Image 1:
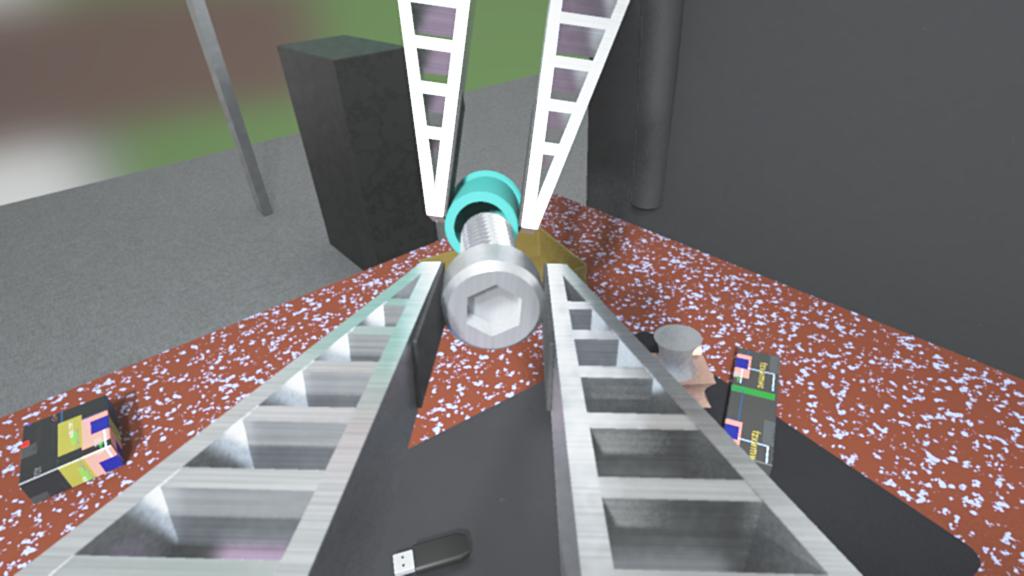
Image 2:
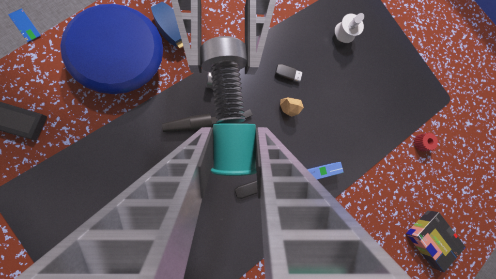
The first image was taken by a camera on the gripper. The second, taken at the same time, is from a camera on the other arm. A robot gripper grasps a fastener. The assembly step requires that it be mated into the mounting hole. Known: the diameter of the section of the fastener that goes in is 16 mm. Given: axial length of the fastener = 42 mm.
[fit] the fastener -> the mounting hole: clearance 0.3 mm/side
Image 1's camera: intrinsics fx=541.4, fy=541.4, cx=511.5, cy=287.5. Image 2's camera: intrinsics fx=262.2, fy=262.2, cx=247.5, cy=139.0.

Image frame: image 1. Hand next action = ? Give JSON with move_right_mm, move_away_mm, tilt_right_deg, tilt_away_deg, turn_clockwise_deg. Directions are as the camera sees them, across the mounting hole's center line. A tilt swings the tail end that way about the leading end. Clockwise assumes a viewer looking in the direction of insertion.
{"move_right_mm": -2.2, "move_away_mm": -1.4, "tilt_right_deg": -7, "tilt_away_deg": -6, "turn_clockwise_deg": 0}
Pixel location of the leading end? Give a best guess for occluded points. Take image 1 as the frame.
[487, 235]
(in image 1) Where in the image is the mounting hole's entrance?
[481, 228]
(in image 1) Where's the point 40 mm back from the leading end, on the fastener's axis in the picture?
[493, 307]
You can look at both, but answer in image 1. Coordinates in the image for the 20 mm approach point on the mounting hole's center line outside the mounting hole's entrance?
[475, 250]
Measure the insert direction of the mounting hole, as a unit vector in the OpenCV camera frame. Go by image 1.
[0.02, -0.40, 0.92]
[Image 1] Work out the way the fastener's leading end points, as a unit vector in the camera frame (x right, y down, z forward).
[-0.08, -0.51, 0.86]
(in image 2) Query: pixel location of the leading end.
[230, 122]
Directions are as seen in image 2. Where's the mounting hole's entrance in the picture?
[234, 124]
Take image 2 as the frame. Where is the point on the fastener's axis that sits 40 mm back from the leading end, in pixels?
[222, 49]
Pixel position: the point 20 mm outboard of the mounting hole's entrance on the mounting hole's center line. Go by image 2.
[234, 85]
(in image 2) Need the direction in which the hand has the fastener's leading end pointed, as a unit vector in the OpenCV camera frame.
[0.11, 0.99, -0.09]
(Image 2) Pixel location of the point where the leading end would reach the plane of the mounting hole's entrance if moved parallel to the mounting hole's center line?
[230, 124]
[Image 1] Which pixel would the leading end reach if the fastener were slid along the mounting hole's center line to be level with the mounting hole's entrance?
[487, 234]
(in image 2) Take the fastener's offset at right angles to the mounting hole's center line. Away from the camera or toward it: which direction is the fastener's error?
Away from the camera.
